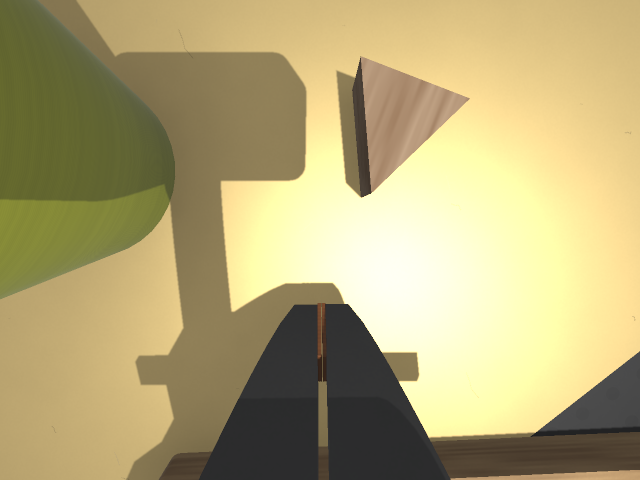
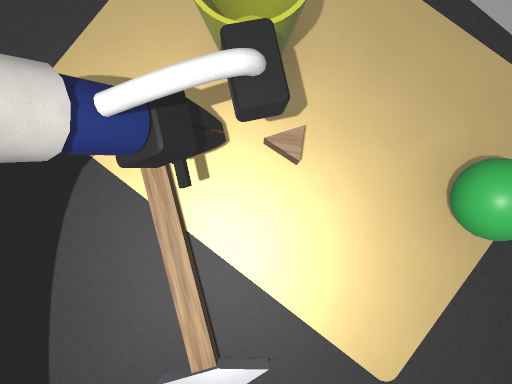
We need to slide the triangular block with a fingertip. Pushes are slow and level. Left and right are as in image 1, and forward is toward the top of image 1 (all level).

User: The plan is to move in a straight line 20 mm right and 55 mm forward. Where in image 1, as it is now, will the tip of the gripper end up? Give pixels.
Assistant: (388, 139)

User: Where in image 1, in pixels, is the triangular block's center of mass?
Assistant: (391, 128)

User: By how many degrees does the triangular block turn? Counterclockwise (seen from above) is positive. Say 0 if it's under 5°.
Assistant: 0
